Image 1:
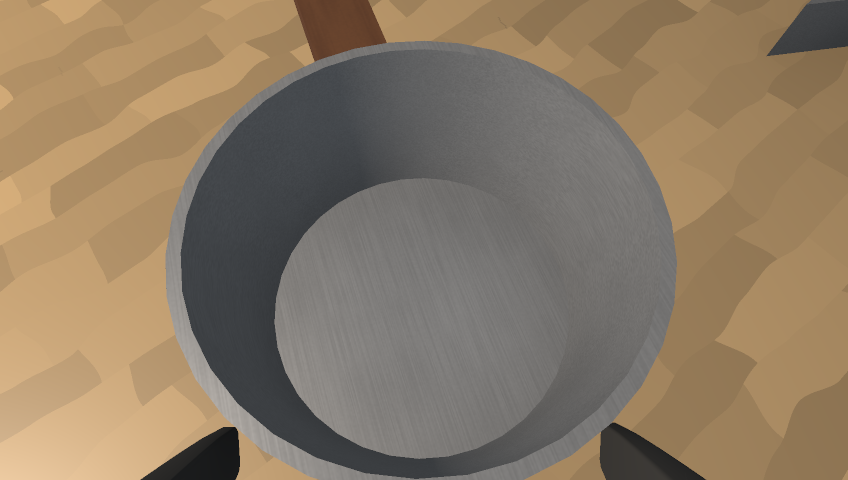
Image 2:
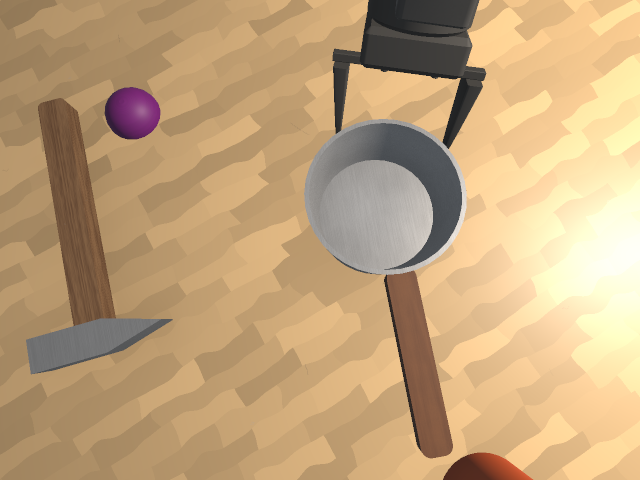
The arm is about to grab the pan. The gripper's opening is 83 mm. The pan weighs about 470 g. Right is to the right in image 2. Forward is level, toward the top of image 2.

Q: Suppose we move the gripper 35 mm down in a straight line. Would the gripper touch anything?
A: No
